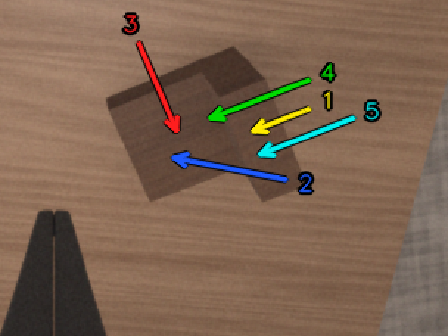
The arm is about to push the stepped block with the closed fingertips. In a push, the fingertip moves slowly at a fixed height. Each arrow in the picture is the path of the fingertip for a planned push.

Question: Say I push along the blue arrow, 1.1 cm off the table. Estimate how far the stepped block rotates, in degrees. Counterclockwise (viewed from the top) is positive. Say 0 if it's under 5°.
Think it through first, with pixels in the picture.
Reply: The push goes from (285, 179) to (174, 157).
In the picture, it goes mostly left.
The center of mass is at (213, 125). Projected to the push's height, it's at (210, 120).
The push's line passes below the center of mass.
Pushing left, below the center of mass, turns it clockwise.
Answer: -28
